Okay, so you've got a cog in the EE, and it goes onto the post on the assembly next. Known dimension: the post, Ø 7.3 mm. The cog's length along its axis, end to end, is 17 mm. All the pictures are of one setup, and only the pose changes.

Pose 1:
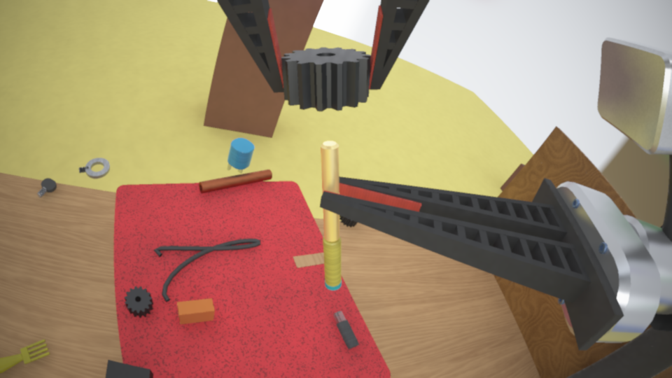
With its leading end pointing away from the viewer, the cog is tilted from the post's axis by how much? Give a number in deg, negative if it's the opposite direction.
5.2

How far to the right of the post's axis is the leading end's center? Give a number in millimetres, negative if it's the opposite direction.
-1

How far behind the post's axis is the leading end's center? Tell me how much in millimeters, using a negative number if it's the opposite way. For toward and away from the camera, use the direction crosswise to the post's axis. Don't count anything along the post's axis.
12

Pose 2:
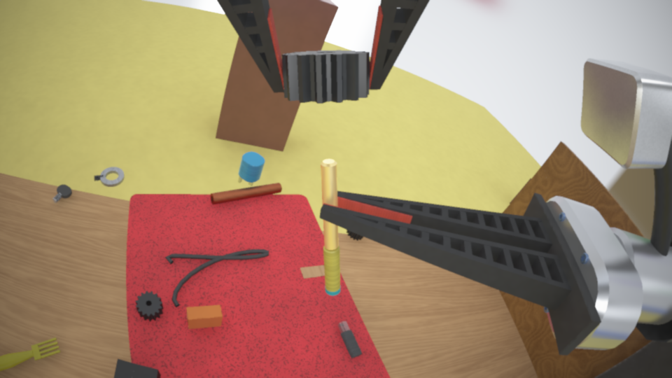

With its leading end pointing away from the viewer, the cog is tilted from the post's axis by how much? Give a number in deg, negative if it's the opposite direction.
-0.1

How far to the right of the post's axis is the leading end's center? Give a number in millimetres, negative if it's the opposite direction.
0

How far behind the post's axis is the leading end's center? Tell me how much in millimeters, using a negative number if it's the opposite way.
0

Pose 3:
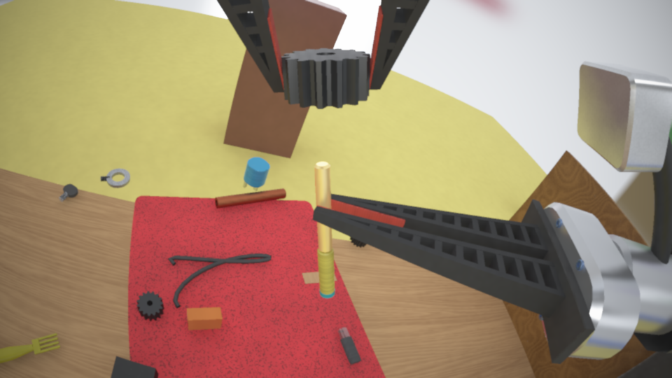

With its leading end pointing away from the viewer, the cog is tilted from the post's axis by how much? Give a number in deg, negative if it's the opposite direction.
6.9

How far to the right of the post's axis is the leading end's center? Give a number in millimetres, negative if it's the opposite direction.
3

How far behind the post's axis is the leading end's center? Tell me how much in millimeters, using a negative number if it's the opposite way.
-2

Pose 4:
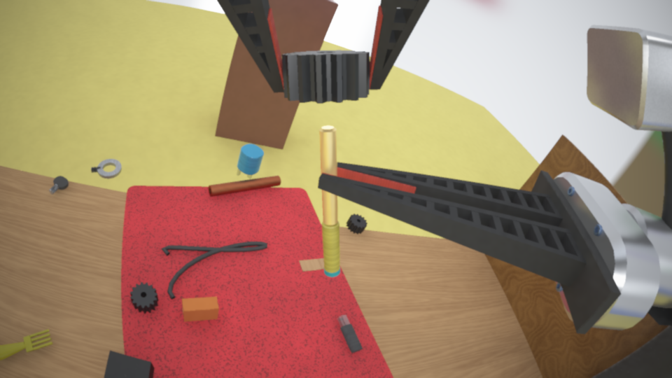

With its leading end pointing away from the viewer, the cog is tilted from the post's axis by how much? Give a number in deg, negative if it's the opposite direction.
0.0

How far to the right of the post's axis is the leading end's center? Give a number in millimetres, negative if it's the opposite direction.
0

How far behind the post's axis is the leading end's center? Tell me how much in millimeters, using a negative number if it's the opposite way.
0

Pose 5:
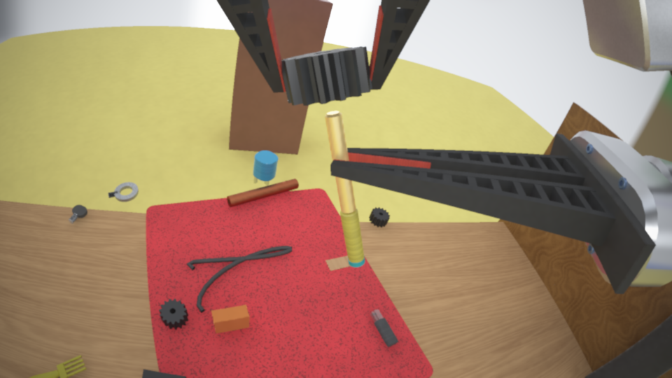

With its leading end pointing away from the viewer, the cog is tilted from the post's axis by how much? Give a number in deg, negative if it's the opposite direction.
0.0

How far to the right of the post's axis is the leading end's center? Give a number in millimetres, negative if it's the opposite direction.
0

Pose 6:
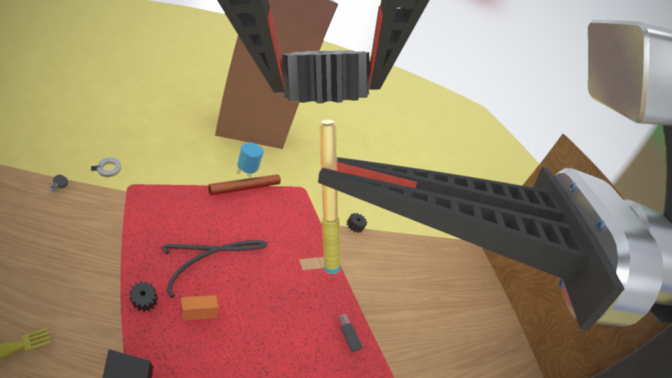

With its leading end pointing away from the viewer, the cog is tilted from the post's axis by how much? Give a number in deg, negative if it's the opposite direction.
-0.1

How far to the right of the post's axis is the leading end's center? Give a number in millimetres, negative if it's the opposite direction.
0

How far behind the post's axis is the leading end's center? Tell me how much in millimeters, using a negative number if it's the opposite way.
0

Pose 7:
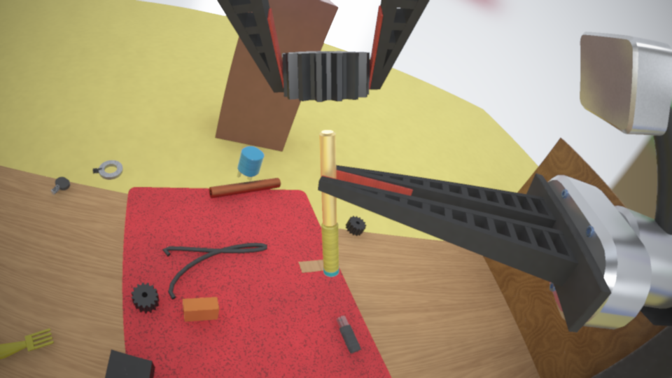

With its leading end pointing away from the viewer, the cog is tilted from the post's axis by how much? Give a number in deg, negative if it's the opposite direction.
-1.0

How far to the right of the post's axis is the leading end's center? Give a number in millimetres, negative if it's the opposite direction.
0

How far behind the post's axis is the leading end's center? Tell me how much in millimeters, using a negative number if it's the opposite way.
-4

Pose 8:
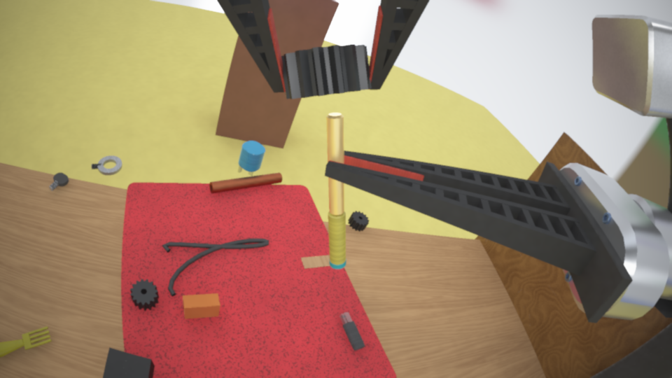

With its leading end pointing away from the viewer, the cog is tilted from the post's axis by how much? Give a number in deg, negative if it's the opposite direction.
-7.8

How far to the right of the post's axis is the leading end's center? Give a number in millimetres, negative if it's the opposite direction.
-2

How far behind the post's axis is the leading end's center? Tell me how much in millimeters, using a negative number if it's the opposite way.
-1
